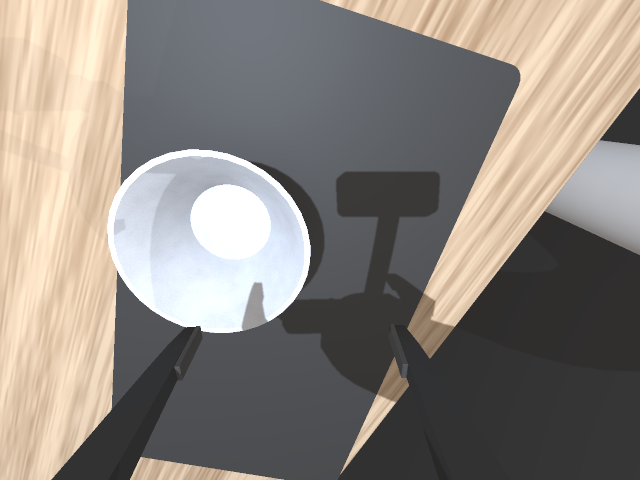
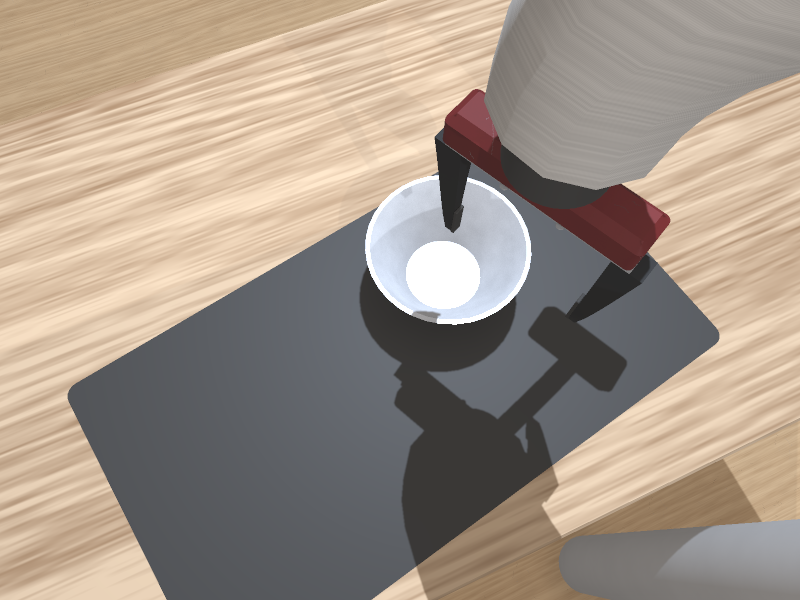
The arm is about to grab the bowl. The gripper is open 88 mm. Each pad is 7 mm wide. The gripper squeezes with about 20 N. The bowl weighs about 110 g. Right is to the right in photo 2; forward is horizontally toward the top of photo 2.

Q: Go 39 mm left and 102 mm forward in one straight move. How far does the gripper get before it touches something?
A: All the way
